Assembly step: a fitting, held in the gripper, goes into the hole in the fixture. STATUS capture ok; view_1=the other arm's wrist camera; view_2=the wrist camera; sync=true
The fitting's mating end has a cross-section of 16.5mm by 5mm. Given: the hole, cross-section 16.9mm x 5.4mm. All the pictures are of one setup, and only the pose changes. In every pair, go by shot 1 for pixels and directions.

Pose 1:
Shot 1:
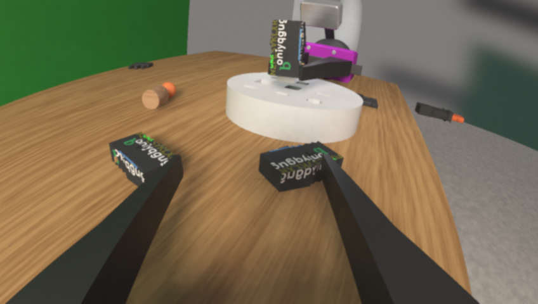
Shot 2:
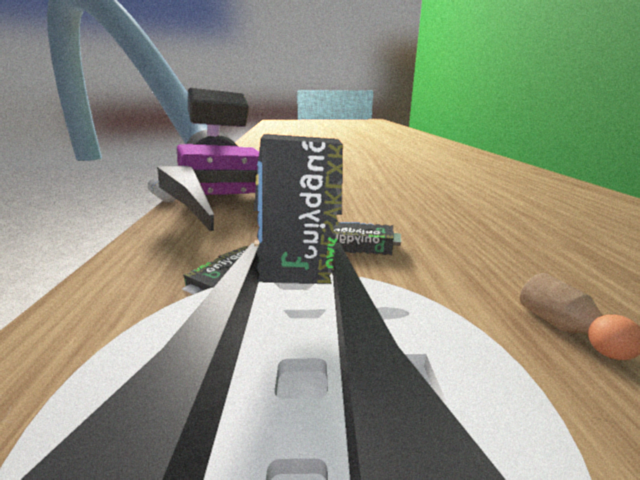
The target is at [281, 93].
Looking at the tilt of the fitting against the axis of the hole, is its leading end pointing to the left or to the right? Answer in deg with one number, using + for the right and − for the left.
4

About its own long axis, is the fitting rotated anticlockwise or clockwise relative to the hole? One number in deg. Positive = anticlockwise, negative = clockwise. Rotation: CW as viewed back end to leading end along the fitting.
3

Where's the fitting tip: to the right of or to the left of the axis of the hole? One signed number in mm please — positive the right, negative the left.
3.2
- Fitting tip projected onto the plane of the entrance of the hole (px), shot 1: [284, 94]

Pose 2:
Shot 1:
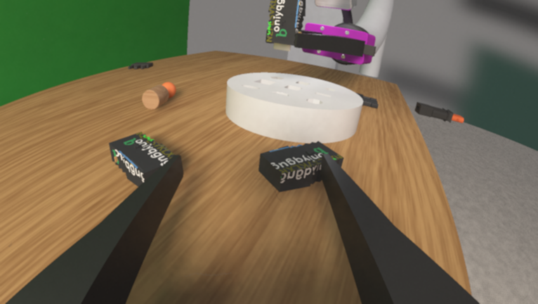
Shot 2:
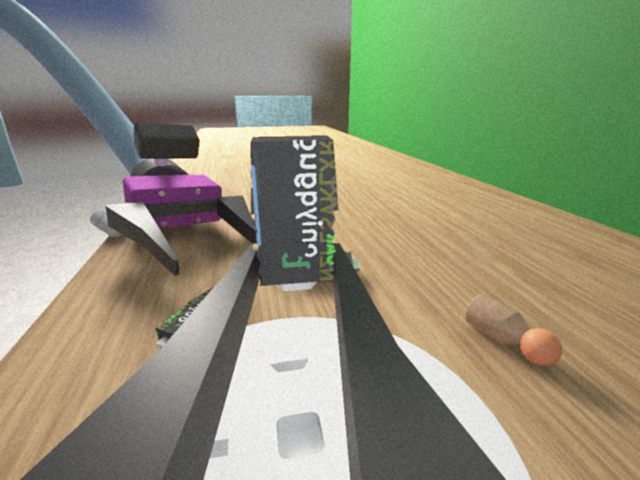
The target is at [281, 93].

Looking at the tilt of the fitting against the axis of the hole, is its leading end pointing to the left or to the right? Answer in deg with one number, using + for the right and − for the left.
0

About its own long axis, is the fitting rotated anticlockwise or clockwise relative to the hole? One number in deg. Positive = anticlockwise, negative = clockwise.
-3

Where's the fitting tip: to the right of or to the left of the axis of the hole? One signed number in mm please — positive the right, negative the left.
-3.6
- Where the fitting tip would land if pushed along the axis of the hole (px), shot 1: [277, 92]

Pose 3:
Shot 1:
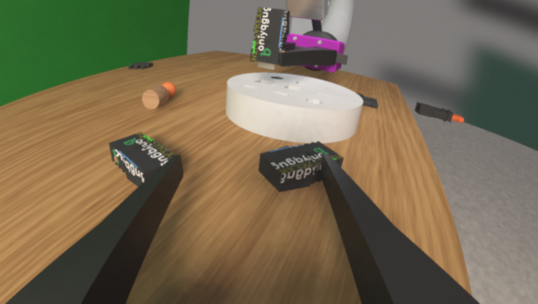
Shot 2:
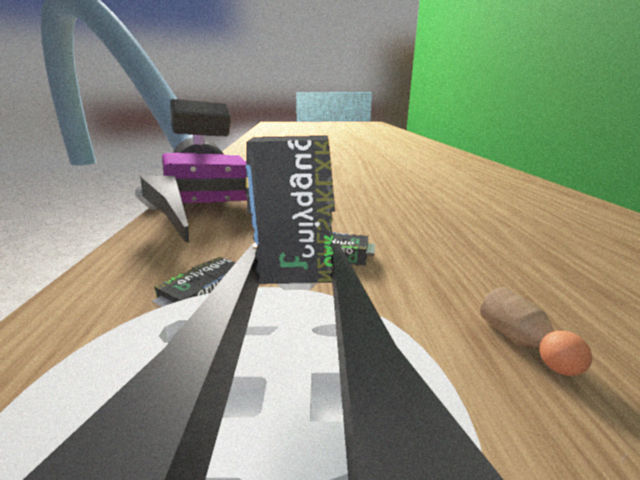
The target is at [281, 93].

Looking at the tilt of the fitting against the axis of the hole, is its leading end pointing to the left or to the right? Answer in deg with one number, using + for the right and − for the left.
-1

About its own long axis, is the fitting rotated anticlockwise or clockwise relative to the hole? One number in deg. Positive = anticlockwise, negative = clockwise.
0

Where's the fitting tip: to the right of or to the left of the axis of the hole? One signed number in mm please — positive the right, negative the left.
-15.9
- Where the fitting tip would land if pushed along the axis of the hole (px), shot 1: [264, 89]

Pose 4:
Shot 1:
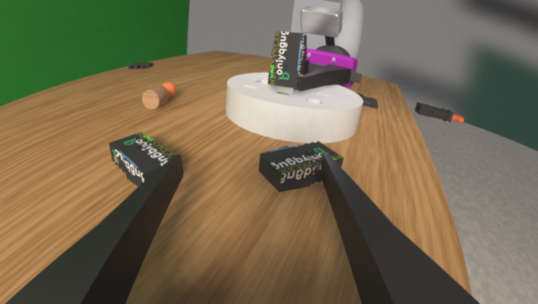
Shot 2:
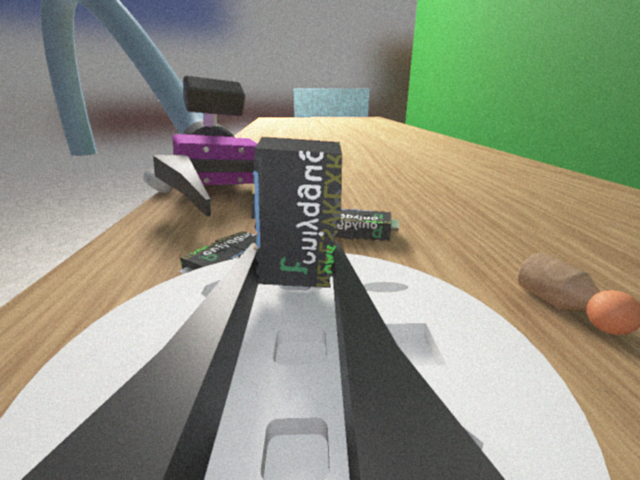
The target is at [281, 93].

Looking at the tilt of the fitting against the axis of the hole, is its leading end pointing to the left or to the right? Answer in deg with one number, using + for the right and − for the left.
1

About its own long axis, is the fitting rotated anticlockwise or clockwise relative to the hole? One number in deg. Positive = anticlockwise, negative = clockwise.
-1

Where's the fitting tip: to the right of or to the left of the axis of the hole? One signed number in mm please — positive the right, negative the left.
3.2
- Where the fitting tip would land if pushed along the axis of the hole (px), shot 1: [284, 94]
